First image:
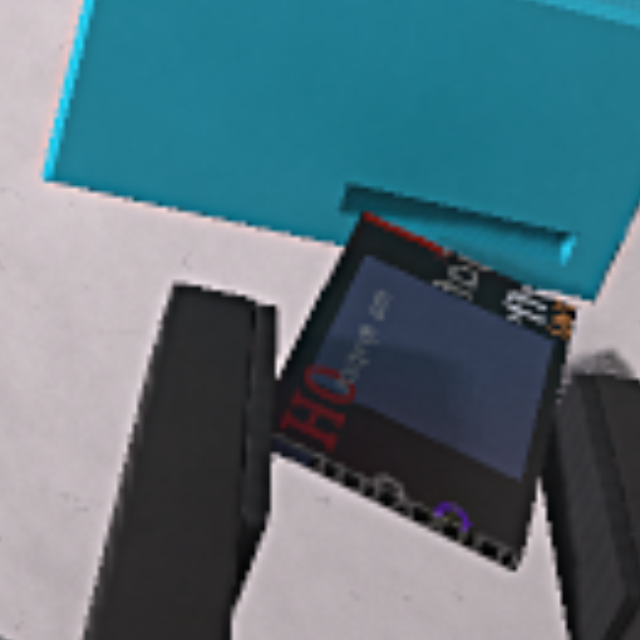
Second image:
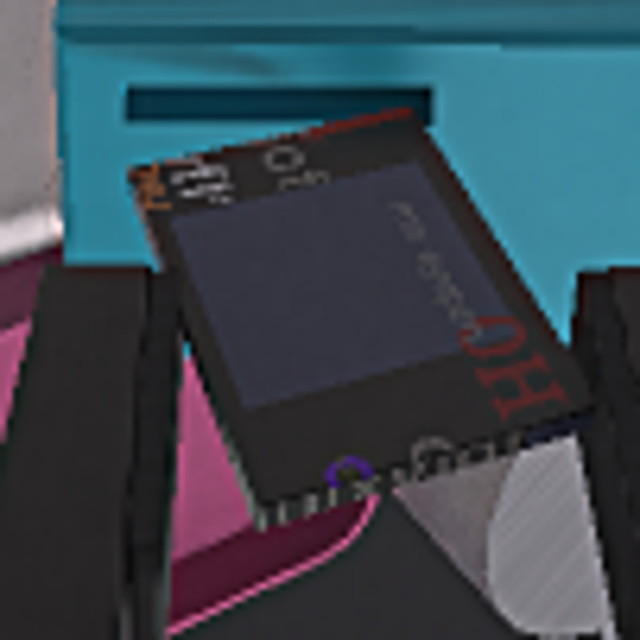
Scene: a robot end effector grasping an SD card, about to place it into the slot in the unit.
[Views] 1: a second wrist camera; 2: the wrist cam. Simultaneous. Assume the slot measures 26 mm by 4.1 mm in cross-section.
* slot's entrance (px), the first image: (458, 223)
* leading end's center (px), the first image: (465, 264)
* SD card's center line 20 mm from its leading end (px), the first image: (418, 397)
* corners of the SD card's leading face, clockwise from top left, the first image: (363, 209), (577, 306), (570, 321), (357, 224)
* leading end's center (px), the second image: (273, 144)
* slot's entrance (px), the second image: (278, 104)
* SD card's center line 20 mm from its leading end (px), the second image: (365, 328)
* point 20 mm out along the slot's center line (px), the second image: (279, 286)
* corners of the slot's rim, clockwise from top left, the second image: (121, 84), (435, 86), (432, 125), (122, 123)
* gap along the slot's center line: 6 mm
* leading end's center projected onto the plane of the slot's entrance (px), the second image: (273, 99)
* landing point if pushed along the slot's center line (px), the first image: (460, 228)

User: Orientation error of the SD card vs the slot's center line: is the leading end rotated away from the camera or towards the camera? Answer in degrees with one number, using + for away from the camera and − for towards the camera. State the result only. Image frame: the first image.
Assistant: 8

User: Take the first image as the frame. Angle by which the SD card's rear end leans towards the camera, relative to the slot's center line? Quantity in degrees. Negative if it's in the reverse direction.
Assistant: 8

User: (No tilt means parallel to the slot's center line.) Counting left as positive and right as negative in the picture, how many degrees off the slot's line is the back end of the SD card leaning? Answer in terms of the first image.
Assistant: 17°

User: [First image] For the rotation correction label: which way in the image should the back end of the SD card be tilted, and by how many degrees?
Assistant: Right, 17°

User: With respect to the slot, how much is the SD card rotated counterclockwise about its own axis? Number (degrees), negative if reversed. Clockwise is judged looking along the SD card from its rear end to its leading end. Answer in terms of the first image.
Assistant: 0
